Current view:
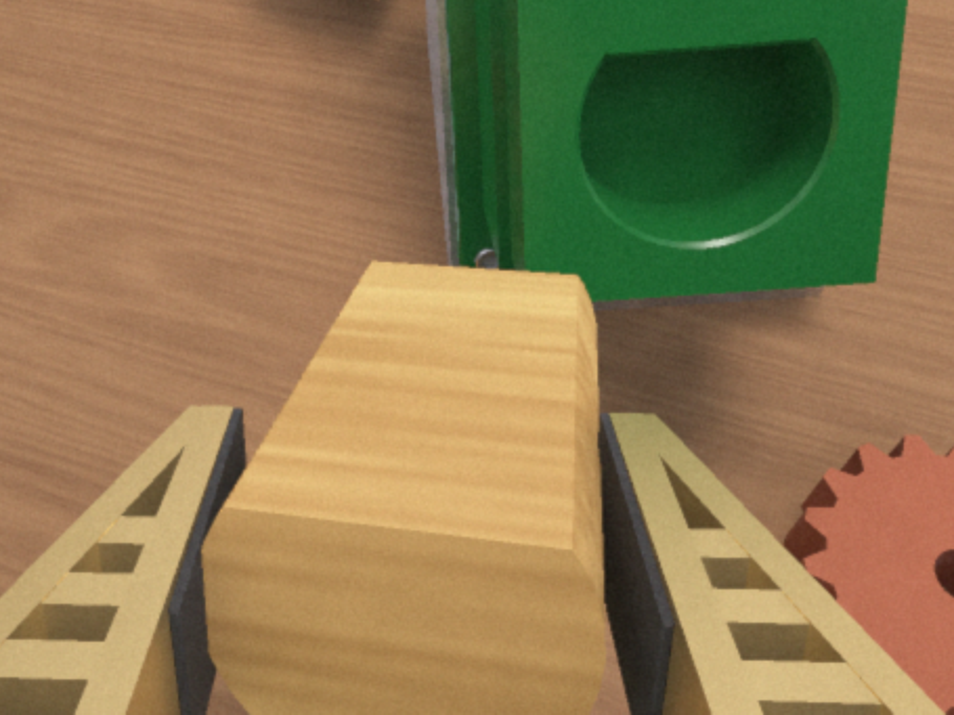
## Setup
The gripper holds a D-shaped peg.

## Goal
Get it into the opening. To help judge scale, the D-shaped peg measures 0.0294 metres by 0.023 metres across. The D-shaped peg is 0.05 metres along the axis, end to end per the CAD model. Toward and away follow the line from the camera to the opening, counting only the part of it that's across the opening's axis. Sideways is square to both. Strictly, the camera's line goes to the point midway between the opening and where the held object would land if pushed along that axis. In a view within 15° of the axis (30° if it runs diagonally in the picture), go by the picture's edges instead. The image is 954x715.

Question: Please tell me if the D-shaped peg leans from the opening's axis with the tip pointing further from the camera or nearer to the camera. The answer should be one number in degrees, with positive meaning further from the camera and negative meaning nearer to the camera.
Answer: +8

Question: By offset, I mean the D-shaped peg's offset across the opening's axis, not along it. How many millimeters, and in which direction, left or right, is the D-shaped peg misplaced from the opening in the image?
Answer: 37.4 mm, left

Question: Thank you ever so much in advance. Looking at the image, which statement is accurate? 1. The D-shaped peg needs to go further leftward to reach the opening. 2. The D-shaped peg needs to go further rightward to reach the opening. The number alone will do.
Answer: 2

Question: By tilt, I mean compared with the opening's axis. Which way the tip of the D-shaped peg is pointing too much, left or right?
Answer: It points too much to the right.

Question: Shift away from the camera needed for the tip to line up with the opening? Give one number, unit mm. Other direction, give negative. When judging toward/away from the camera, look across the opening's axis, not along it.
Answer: -1.4

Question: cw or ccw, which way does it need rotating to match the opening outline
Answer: ccw

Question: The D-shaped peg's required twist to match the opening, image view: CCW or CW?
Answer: CCW
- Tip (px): (470, 333)
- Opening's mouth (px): (706, 128)
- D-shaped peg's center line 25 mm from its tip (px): (441, 442)
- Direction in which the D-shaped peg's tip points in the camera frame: [0.20, -0.30, 0.93]
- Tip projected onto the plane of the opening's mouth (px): (459, 266)
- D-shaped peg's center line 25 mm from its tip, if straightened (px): (491, 458)
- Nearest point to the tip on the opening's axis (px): (760, 176)
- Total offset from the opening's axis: 37.4 mm
